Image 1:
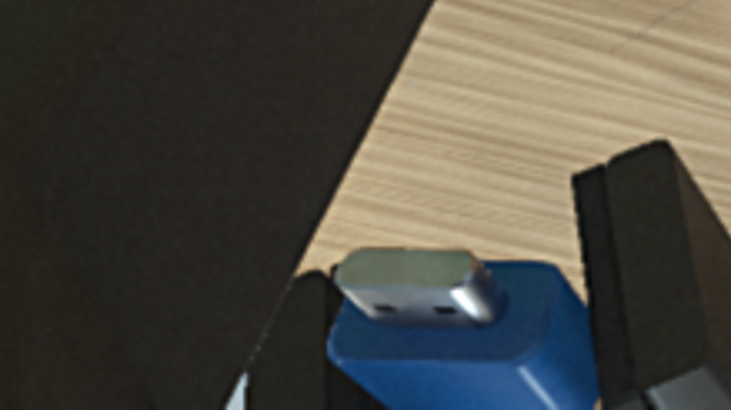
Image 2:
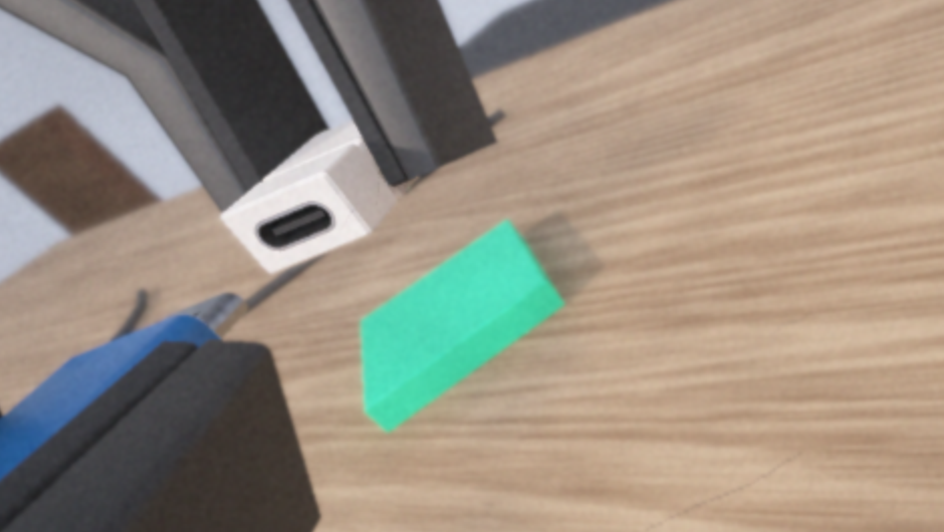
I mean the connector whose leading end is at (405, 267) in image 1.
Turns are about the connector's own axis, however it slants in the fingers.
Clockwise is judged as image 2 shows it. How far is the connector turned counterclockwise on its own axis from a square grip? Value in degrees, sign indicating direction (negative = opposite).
25

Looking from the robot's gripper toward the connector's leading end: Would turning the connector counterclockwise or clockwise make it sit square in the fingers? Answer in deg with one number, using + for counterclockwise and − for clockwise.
-25
